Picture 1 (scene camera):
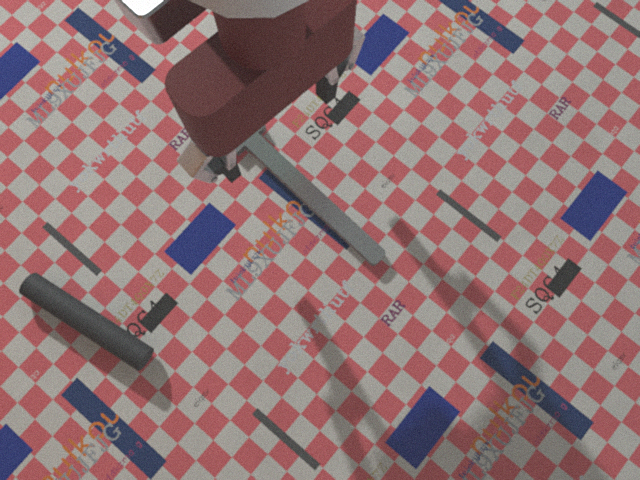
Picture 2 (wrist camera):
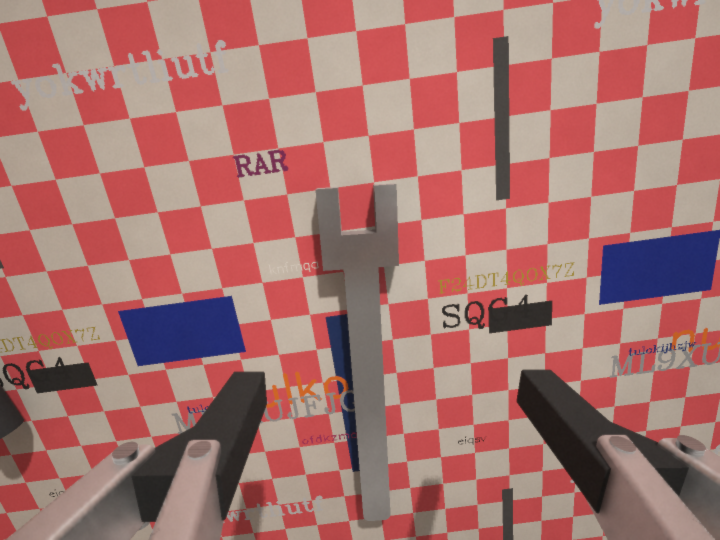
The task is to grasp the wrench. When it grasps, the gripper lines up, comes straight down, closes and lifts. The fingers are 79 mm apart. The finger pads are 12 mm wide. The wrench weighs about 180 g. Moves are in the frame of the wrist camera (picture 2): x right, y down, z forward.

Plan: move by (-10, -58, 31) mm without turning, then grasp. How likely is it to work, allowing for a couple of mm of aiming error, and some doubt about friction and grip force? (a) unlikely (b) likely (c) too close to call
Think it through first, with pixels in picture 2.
Open fingertips: (263, 215) and (459, 216)
Their height above the table: 4 mm
Way in: clear.
The fingers overlap it by 4 mm from their tips.
Width at the pads: 31 mm
Once gripped, the pads press on it head-on.
Weight: about 180 g
Center of mass: (366, 359), 64 mm horizontally from the middle of where it's gripped
The pads can hold that.
Answer: b
